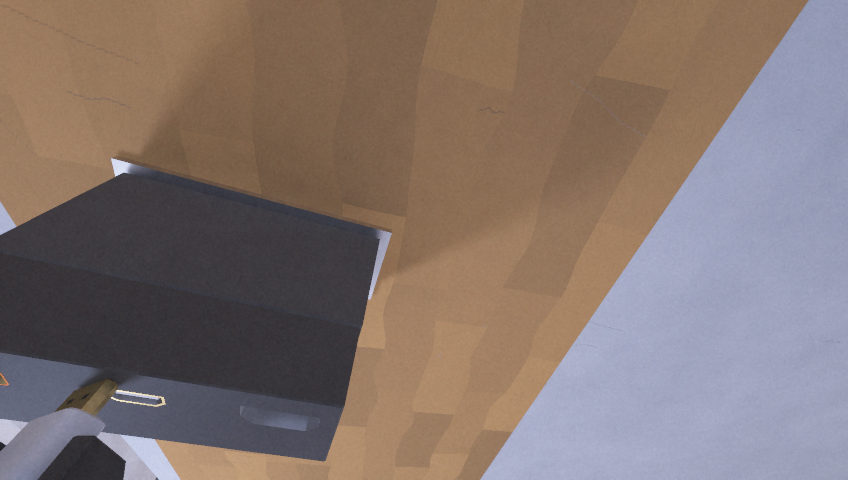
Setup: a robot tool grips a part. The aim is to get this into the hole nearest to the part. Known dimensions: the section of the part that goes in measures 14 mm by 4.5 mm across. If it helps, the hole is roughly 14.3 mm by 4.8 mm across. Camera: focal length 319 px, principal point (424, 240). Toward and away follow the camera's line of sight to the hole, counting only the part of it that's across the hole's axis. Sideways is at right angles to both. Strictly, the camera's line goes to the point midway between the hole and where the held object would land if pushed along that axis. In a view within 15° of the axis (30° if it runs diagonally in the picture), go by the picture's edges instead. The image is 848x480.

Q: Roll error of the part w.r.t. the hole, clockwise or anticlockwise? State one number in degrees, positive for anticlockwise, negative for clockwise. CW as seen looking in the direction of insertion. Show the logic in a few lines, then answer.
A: Across its tip, its midline runs from (91, 383) to (106, 392)
Matched to the hole, that would run from (97, 383) to (101, 392)
So it's rolled about 43° anticlockwise
Final answer: 43
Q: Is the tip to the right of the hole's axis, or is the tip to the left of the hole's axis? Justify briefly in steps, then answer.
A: Tip at (99, 388), hole at (135, 398)
Gap along the axis ≈ 0.4 mm
Pushed straight in, it lands at (100, 386)
Its miss has a component of 36.1 px to the left
Scale that way ≈ 4.1 px/mm
Offset = 36.1 / 4.1 = 8.8 mm
Final answer: left
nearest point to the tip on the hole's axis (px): (134, 399)
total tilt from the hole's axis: 0°
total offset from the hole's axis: 8.8 mm
